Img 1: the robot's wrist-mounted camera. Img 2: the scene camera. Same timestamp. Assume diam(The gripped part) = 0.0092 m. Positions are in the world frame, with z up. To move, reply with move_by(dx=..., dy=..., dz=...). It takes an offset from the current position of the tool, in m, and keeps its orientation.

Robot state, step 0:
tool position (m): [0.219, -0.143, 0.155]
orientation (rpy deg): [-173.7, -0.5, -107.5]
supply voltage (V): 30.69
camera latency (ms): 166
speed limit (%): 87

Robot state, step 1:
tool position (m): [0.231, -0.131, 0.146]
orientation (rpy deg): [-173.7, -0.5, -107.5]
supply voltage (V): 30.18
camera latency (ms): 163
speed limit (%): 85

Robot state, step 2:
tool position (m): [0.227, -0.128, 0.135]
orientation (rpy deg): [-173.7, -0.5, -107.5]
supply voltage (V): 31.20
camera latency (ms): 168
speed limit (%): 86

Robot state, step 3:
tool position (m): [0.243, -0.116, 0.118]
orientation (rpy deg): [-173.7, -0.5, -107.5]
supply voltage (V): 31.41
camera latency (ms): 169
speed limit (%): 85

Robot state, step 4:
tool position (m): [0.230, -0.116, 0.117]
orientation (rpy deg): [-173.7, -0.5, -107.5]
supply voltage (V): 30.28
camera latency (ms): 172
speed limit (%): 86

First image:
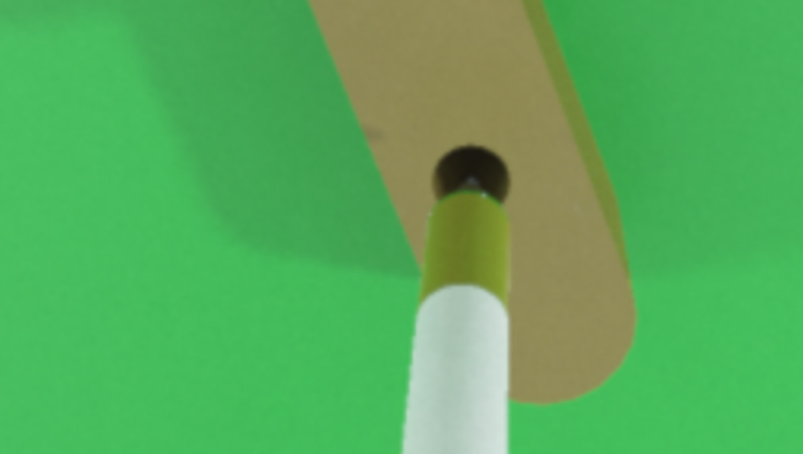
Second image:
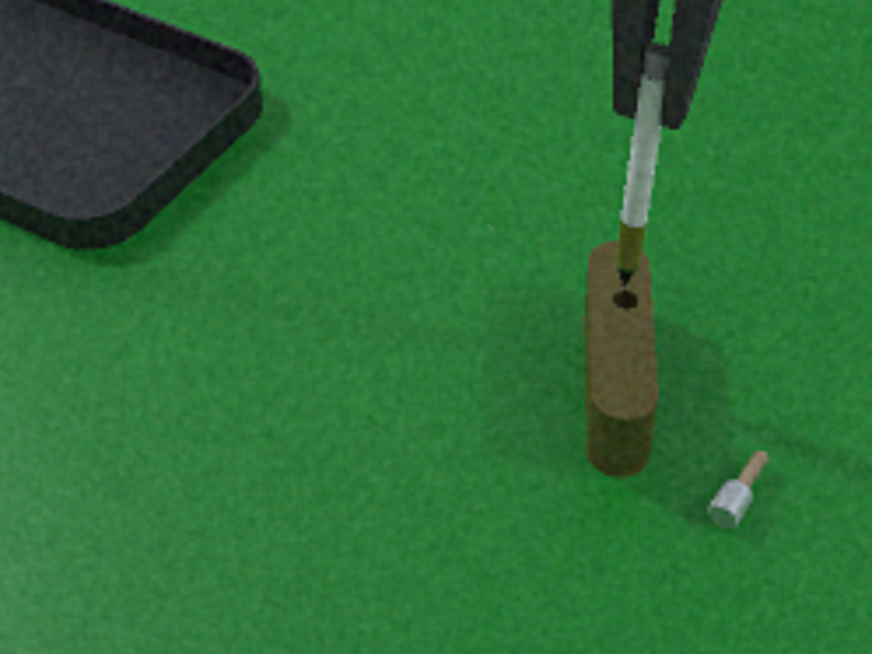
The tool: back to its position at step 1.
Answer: move_by(dx=0.001, dy=-0.015, dz=0.029)

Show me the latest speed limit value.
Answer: 86%

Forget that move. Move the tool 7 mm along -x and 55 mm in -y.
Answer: move_by(dx=-0.007, dy=-0.055, dz=0.000)
